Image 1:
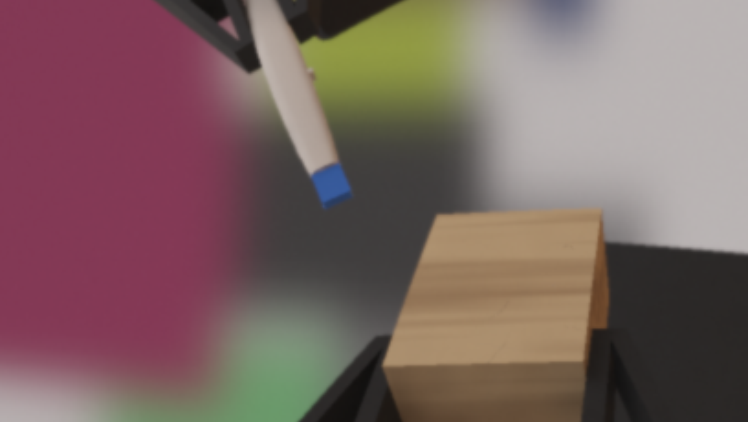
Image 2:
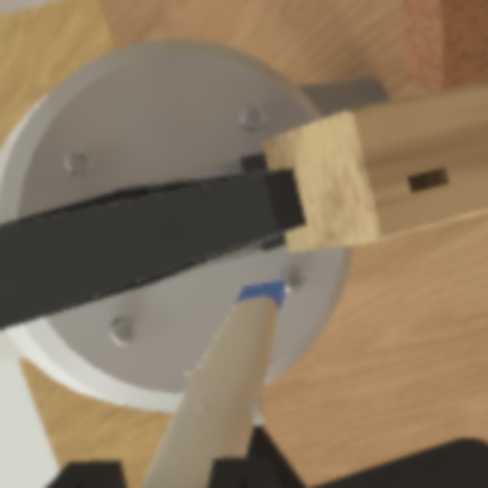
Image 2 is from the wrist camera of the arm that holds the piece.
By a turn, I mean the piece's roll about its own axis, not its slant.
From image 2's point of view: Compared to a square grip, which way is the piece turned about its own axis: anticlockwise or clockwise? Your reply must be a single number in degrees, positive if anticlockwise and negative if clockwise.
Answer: +9
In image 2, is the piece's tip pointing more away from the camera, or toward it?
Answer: Away
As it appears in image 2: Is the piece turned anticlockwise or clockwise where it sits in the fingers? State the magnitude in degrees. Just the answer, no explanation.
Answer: Anticlockwise, 9°
